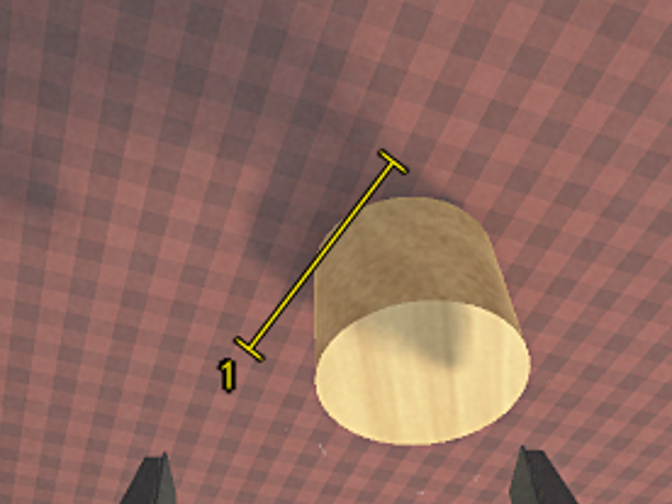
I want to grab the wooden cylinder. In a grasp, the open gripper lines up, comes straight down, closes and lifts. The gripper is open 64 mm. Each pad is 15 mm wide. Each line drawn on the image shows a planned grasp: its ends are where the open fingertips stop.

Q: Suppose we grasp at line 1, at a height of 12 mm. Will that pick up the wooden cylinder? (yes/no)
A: no
